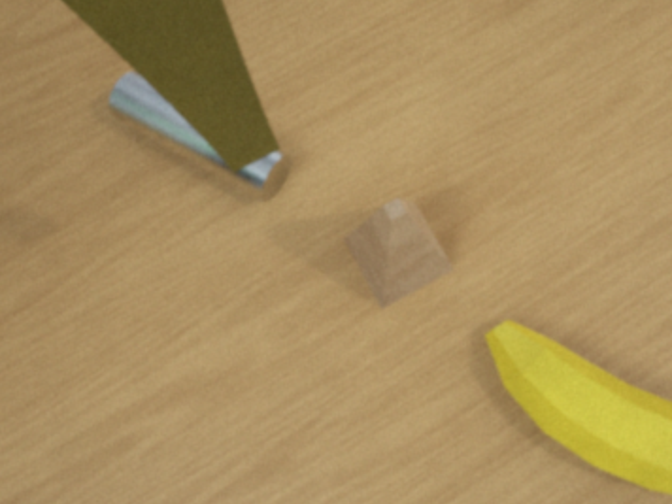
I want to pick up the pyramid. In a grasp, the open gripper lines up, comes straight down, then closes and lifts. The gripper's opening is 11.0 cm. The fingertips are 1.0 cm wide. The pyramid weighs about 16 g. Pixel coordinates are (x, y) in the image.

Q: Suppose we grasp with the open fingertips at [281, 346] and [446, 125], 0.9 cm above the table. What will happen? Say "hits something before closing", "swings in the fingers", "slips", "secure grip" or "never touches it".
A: slips
